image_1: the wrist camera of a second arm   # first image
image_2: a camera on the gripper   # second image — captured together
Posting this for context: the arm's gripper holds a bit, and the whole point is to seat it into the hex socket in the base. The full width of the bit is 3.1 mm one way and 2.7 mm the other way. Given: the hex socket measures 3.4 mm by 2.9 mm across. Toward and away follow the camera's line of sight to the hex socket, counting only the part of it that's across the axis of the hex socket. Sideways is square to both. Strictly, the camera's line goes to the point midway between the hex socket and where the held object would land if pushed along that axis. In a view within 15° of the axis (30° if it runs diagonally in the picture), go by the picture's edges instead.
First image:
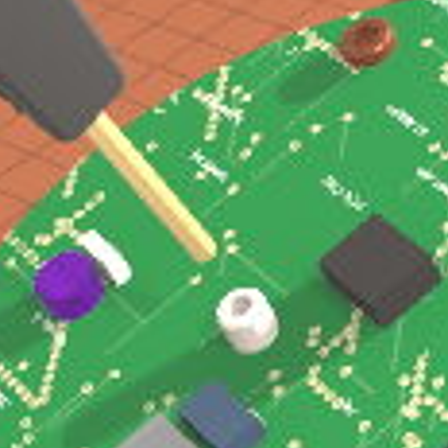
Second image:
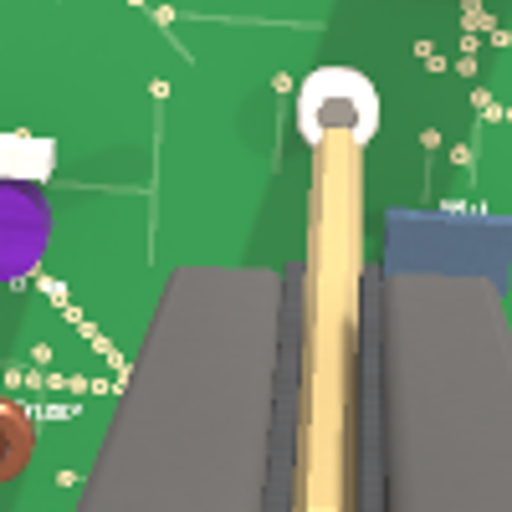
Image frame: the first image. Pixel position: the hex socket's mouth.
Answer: [238, 305]
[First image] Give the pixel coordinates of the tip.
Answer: [205, 252]
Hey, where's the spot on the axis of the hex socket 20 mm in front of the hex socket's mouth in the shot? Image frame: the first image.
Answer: [167, 187]
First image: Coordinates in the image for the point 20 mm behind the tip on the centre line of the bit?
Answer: [112, 144]
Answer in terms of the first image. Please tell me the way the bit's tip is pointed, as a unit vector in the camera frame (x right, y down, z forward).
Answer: [0.48, 0.52, 0.70]
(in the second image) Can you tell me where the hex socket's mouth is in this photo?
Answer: [337, 117]
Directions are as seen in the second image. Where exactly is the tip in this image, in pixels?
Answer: [337, 147]
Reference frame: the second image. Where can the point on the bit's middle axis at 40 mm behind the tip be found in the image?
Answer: [327, 421]
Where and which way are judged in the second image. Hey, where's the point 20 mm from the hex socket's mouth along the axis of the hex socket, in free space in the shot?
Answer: [337, 183]
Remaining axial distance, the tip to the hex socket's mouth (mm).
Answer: 9.3 mm
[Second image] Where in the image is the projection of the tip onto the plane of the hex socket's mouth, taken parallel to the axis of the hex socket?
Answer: [337, 118]
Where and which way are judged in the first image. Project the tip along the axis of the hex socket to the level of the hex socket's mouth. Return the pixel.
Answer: [238, 306]
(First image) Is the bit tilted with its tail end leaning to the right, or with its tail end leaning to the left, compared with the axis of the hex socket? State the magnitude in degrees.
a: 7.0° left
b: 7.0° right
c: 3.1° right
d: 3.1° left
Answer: a
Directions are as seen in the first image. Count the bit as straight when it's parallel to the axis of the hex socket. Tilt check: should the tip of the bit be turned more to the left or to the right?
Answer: left
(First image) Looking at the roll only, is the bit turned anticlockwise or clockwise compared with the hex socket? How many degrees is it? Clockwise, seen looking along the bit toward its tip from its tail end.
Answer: Unclear from this view: probably between 11.0° clockwise and 18.0° anticlockwise. A closer look or another angle would help.
